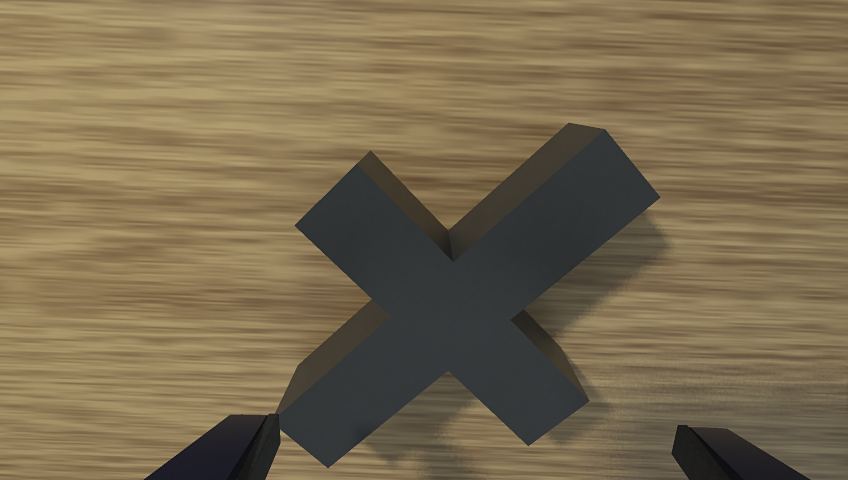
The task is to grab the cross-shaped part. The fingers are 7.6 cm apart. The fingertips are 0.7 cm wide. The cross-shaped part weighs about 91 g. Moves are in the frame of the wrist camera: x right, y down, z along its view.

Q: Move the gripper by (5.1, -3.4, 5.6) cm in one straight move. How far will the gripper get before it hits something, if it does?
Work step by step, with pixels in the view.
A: Path of the gripper's tip: (477, 432) to (619, 250)
Height above the table: 5.7 cm to -0.6 cm
After 3.9 cm, a finger hits the cross-shaped part at (401, 331).
Answer: About 3.9 cm
